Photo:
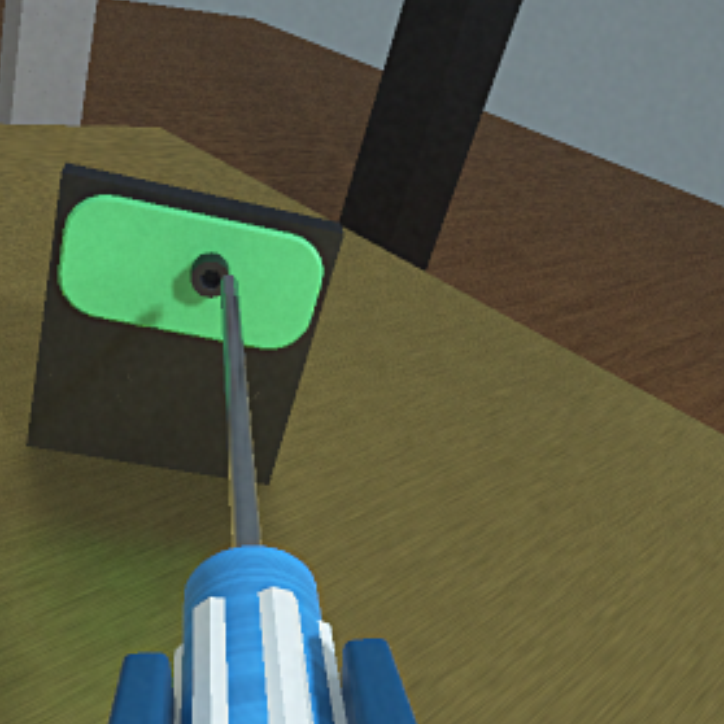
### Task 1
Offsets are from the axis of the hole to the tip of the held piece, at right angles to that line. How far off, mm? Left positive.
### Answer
-3.7 mm
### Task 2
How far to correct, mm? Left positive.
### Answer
3.7 mm
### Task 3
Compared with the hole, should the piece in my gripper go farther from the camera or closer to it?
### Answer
It should go farther from the camera.
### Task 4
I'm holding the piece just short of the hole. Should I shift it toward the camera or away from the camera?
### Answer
I should shift it away from the camera.
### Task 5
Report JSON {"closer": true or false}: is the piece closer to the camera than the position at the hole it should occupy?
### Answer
{"closer": true}
